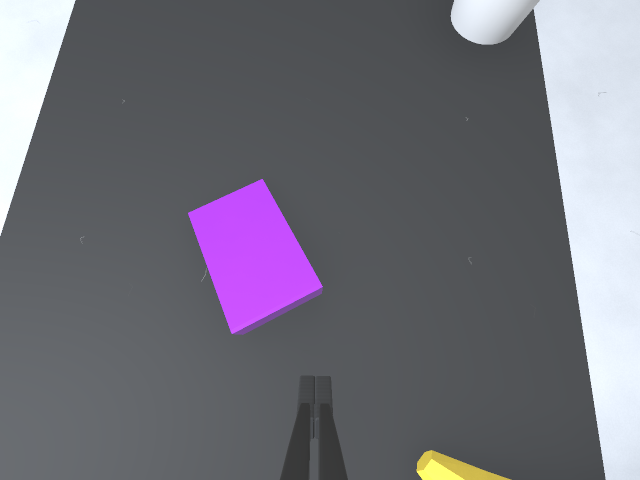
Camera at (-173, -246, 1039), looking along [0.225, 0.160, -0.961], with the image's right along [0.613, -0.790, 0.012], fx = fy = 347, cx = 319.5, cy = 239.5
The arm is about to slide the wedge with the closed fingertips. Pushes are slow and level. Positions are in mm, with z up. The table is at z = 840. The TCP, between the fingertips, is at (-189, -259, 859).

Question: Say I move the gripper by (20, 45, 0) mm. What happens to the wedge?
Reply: It slides along with almost no turn.
